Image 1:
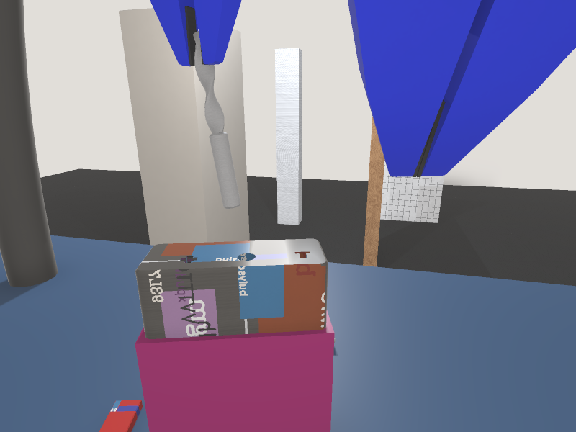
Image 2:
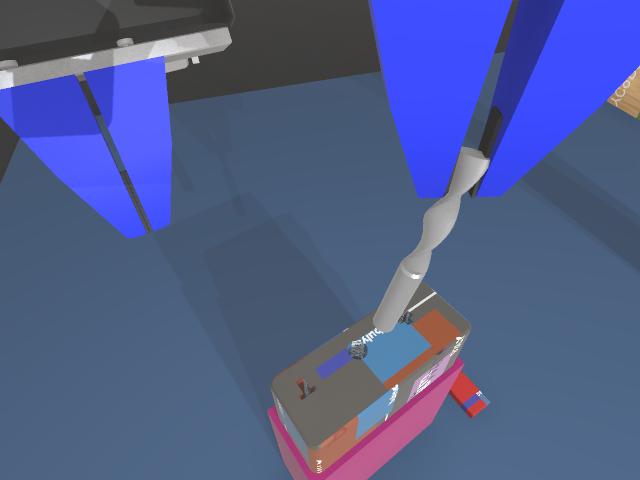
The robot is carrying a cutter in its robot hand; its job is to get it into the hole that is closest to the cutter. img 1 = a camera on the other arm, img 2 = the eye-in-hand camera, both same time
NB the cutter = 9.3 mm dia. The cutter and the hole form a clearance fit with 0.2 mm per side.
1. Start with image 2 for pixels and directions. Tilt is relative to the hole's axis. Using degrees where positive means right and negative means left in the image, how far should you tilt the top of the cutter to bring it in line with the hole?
-10.2°
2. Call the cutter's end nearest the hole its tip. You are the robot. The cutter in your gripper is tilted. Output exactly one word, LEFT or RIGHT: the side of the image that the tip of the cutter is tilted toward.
LEFT
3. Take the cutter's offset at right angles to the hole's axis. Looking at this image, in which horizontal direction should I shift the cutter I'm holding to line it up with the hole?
To the left.
